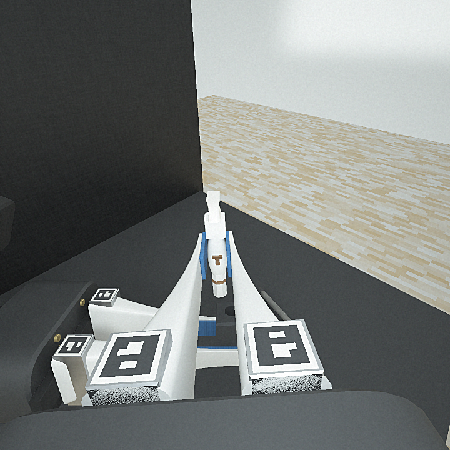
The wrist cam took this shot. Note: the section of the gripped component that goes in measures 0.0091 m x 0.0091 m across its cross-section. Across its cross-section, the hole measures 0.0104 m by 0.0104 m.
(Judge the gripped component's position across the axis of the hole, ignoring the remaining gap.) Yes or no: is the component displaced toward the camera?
No

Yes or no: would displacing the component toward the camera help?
Yes

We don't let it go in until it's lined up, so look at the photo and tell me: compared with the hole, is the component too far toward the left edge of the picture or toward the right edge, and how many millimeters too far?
Toward the left edge, 7.7 mm

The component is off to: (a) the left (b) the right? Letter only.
a

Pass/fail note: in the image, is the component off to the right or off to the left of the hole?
Off to the left

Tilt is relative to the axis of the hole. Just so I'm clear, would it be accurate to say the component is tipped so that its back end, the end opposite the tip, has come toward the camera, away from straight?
Yes

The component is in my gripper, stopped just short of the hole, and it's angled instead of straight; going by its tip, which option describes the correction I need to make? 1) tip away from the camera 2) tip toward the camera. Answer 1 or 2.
2

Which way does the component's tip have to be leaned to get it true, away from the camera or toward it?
Toward
